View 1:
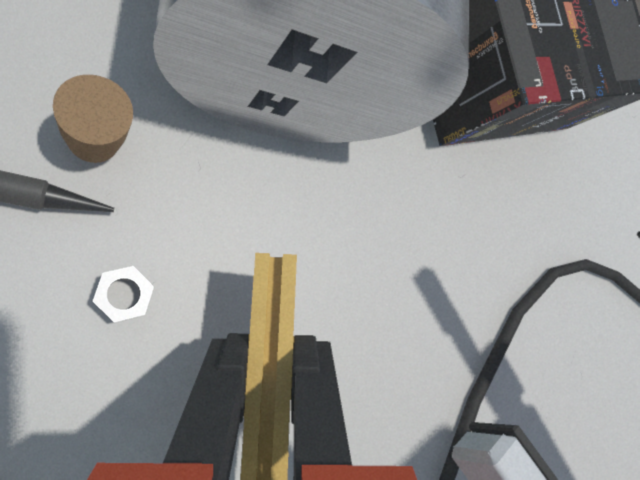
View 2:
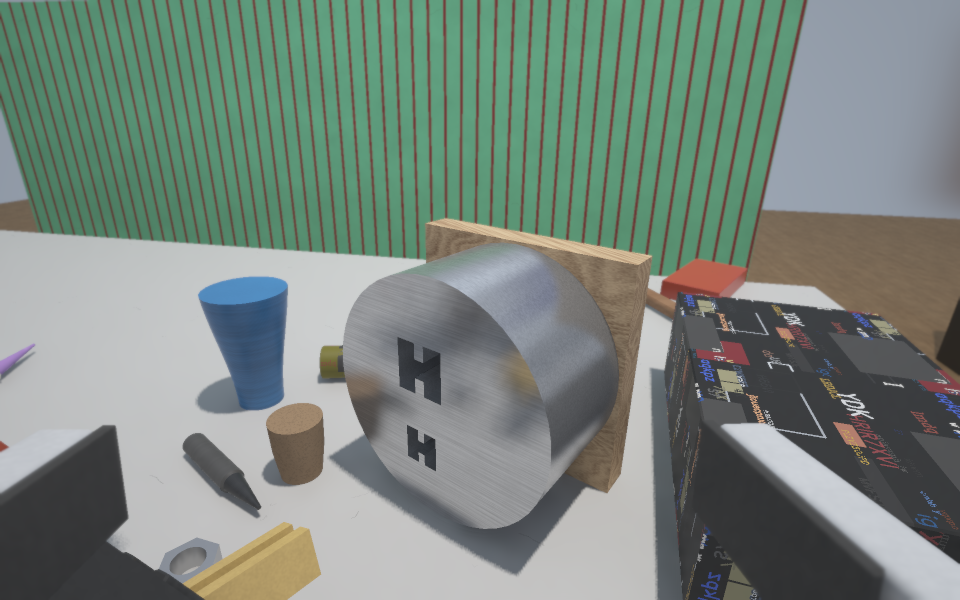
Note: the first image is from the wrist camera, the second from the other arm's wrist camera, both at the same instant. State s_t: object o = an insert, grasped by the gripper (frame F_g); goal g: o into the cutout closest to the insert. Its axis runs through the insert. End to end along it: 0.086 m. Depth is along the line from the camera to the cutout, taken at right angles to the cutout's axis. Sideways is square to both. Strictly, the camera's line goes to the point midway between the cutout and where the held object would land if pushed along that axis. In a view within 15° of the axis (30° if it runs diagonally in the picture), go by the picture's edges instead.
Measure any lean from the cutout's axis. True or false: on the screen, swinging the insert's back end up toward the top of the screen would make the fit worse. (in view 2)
True
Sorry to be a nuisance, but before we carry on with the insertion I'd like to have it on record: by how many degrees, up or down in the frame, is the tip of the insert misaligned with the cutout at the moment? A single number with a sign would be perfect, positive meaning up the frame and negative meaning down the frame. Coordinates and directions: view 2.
-3°
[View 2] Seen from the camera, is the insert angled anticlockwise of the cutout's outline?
Yes
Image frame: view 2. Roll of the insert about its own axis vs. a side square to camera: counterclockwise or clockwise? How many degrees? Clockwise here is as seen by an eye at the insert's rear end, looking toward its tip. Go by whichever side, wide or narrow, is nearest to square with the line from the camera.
clockwise, 26°
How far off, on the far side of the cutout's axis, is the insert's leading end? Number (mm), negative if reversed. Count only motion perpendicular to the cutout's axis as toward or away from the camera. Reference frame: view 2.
-5.5
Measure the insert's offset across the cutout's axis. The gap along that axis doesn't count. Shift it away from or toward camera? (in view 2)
Away
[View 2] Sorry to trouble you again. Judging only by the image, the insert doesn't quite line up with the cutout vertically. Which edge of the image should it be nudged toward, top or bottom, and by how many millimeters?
Top, 2.5 mm
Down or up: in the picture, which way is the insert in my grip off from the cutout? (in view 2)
down
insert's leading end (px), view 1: (276, 258)
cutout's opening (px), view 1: (272, 103)
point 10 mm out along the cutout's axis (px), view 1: (270, 130)
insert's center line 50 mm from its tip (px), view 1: (267, 422)
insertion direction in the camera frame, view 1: [0.07, -0.98, 0.19]
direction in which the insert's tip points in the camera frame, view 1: [0.03, -0.96, 0.27]
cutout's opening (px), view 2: (421, 447)
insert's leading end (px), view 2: (302, 547)
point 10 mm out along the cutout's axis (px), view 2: (401, 462)
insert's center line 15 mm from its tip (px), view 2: (250, 582)
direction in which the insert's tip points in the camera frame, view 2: [0.59, -0.19, 0.78]
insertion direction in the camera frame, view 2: [0.60, -0.27, 0.75]
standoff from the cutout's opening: 53.8 mm
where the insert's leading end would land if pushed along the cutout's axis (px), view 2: (432, 448)
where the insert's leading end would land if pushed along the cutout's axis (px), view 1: (290, 105)
